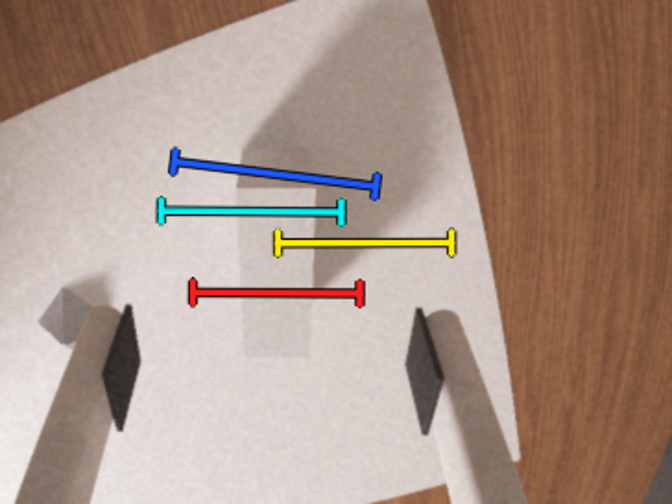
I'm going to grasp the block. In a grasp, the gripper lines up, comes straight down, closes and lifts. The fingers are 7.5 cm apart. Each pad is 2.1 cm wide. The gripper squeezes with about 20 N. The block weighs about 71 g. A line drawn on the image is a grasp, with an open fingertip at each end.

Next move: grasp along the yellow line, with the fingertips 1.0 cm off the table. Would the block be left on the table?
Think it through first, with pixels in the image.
Open fingertips: (277, 243) and (451, 242)
Way in: a finger hits the block at (273, 300).
Answer: Yes
